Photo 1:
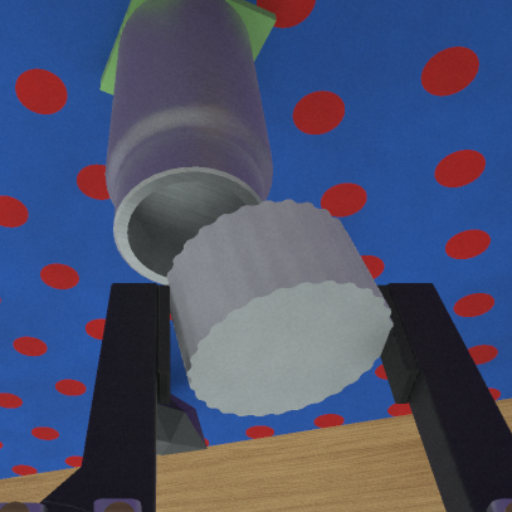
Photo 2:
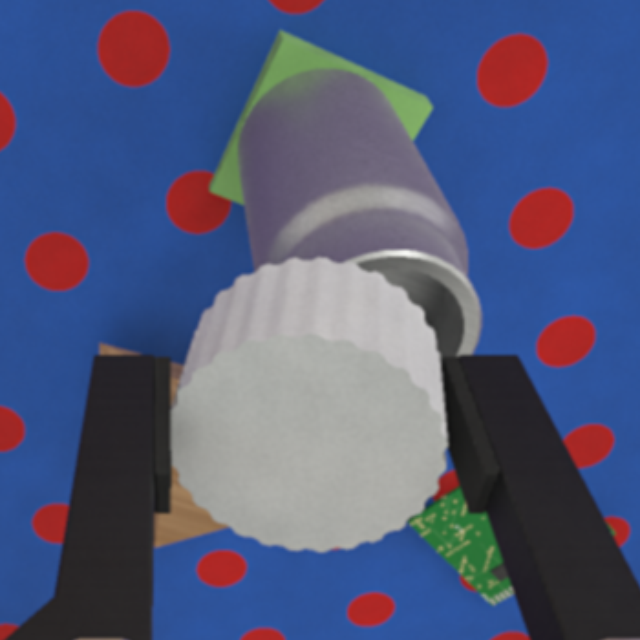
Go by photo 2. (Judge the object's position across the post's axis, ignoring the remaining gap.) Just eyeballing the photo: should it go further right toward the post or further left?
It should go further right.
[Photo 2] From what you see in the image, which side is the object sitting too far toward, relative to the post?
The left
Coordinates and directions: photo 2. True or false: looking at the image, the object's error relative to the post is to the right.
False
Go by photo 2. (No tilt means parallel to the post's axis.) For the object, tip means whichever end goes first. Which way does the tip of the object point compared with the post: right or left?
Right
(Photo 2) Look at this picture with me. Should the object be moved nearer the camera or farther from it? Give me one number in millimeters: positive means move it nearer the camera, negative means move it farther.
-6.6 mm
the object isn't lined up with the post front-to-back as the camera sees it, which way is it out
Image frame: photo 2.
forward, toward the camera
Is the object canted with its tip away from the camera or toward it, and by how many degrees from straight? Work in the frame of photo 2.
Tip away from the camera, 5°
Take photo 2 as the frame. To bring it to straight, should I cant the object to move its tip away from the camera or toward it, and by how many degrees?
Tip toward the camera, 5°
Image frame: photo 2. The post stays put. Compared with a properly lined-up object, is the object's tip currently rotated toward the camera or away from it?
The tip is rotated 5° away from the camera.
